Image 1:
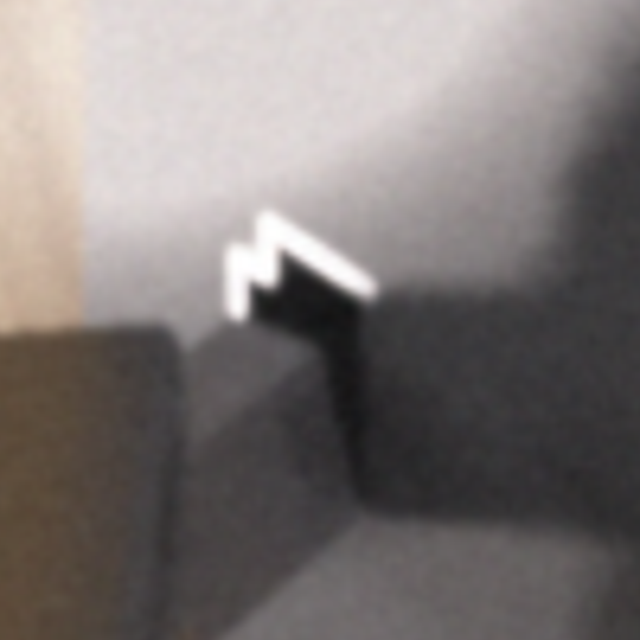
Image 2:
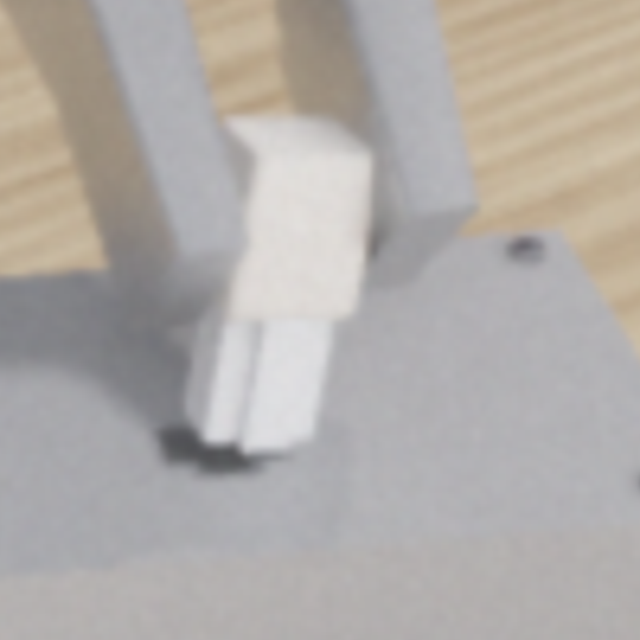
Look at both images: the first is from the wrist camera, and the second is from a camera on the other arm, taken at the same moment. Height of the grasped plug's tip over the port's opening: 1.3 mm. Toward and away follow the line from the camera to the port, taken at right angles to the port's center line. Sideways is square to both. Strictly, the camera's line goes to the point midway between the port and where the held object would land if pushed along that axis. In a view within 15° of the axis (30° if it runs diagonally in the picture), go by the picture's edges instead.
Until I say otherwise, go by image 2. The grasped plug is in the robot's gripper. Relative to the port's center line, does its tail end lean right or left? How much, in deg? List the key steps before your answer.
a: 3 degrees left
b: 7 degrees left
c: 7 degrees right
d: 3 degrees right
Tip at [246, 426]
30 mm back along its center line: [294, 158]
If it were straight, that would be at [254, 171]
The difference has a component of 40.0 px right
At about 10.28 px/mm, that's 40.0 / 10.28 = 3.9 mm
Its tail end leans asin(3.9 / 30) = 7° that way, so its tip points left
Answer: c
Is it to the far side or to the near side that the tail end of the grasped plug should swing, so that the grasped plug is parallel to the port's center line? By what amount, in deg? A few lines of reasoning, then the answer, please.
If it were straight, the grasped plug would be seen about 57° from end-on
It's seen about 65° from end-on
Its tail end leans 65 - 57 = 8° to the far side, so its tip points to the near side
Answer: near side, 8 degrees
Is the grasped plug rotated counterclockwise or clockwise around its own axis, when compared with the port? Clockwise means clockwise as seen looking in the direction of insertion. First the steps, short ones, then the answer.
Across its tip, its midline runs from [194, 428] to [298, 425]
Matched to the port, that would run from [192, 424] to [300, 429]
So it's rolled about 9° counterclockwise
Answer: counterclockwise
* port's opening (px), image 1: [312, 356]
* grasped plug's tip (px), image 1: [299, 414]
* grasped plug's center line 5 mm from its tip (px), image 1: [238, 465]
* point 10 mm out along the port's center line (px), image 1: [175, 426]
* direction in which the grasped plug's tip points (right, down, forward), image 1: [0.68, -0.39, 0.62]
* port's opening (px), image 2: [218, 442]
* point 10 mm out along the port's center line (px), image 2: [220, 360]
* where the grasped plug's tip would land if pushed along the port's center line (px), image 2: [246, 437]
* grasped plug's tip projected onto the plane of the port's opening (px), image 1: [316, 406]
